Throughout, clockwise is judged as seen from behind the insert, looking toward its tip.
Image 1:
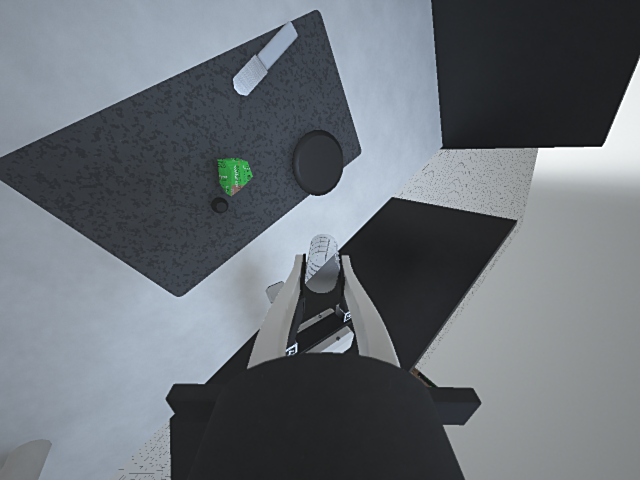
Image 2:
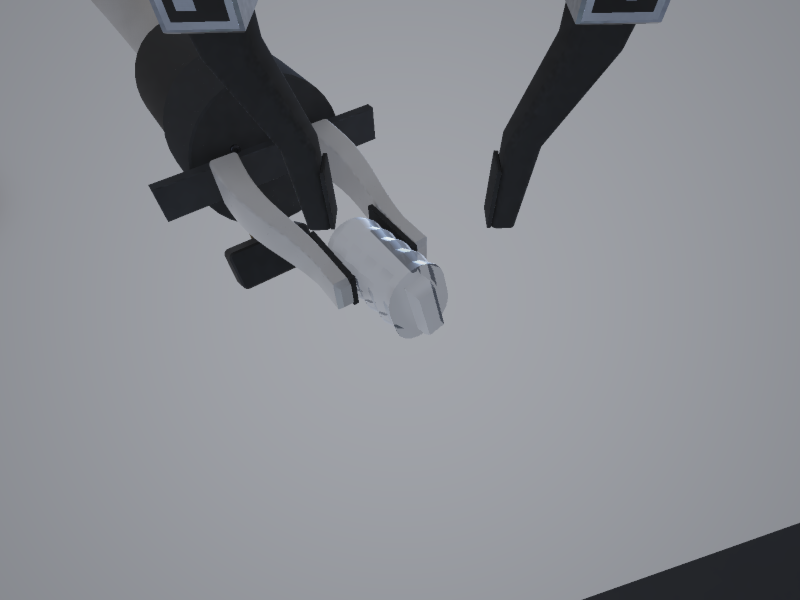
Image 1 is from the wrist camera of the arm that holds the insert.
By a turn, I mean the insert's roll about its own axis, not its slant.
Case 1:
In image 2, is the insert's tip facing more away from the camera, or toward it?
toward
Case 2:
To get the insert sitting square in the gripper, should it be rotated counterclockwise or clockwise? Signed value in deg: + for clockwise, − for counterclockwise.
-9
